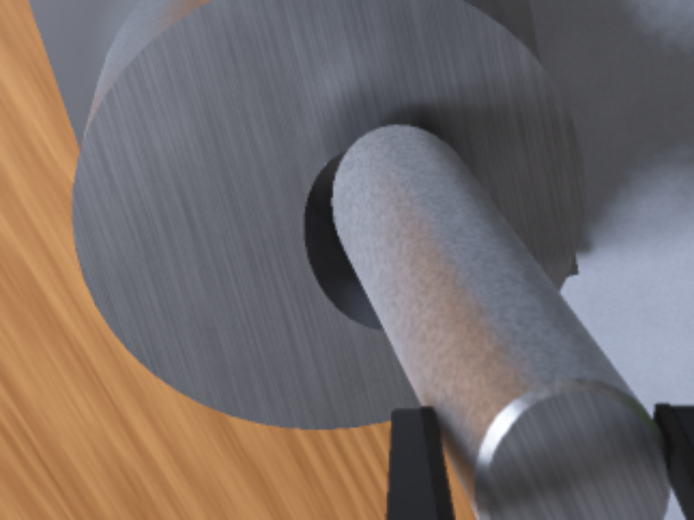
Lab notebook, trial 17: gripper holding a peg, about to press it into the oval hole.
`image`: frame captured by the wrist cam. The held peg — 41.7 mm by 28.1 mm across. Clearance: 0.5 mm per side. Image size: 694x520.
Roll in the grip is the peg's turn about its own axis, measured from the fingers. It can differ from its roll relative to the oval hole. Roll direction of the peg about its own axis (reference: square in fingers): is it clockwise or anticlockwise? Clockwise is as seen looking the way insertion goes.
Anticlockwise
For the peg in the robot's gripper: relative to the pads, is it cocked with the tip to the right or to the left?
Left
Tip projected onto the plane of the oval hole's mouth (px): (402, 196)
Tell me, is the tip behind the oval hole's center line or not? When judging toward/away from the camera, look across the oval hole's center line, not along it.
No
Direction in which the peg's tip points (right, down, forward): [-0.24, -0.41, 0.88]
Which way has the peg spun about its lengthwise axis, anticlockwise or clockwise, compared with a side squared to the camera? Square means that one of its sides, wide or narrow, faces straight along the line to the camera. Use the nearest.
Clockwise
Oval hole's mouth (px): (378, 241)
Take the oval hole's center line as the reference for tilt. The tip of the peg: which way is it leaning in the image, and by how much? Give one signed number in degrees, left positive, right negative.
9°
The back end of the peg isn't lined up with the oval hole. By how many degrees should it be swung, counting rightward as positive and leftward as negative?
-9°
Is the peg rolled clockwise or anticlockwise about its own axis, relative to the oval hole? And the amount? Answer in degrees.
Anticlockwise, 11°
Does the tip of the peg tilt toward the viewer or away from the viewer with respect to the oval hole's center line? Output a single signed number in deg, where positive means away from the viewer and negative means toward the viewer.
-7
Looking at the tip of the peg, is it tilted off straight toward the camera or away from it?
Toward
